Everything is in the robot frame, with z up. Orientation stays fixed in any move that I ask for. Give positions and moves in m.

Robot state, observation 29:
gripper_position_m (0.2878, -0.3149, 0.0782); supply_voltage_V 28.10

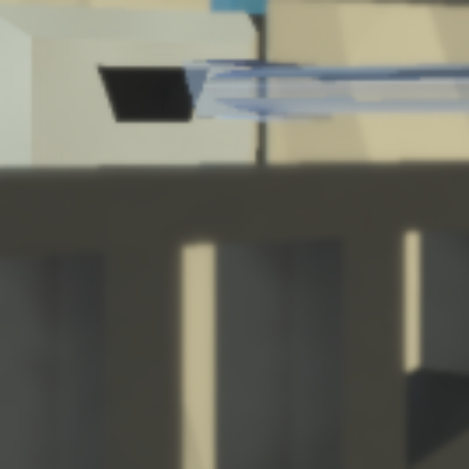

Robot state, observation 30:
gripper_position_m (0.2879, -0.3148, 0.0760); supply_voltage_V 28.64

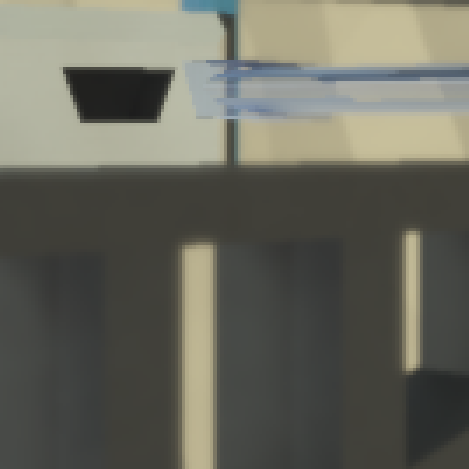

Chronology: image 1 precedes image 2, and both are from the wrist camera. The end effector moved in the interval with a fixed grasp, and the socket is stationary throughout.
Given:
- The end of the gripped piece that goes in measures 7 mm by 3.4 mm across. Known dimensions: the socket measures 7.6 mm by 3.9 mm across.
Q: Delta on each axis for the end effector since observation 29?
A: (0.0001, 0.0001, -0.0022)
